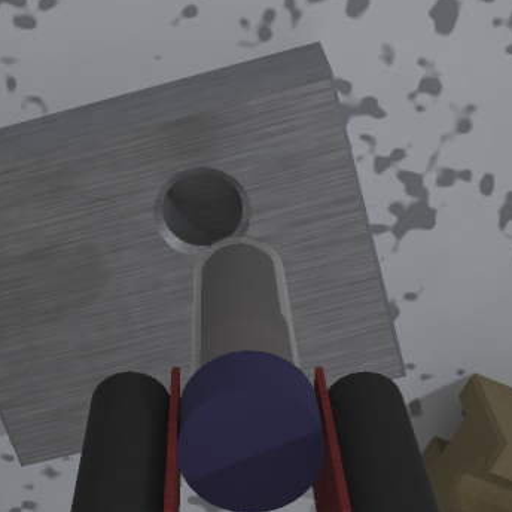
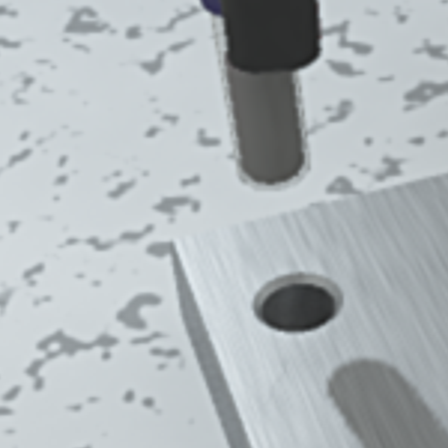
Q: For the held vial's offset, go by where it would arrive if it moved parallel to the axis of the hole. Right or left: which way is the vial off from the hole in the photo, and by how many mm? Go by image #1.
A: Right, 5.3 mm
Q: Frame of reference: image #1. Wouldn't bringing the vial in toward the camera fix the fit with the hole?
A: No
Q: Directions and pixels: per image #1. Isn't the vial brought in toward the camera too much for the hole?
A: Yes
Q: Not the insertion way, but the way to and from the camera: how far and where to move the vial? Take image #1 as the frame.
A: 1.6 mm farther from the camera
